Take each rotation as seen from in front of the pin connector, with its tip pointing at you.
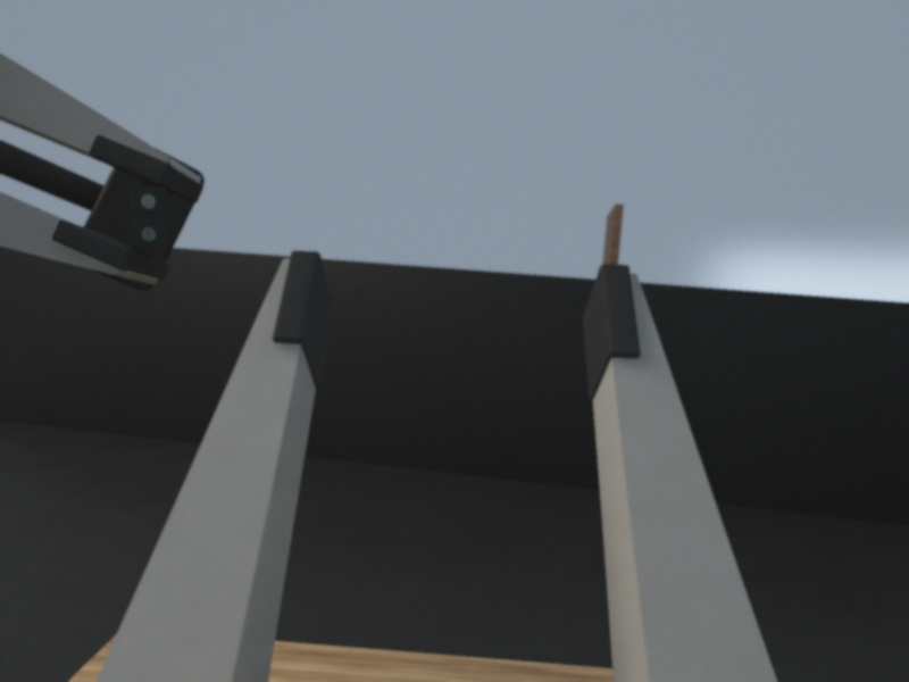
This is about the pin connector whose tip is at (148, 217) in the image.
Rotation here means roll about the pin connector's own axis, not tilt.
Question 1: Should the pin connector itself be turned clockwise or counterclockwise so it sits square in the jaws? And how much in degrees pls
21.8° clockwise

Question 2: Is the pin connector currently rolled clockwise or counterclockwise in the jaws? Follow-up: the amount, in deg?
21.8° counterclockwise
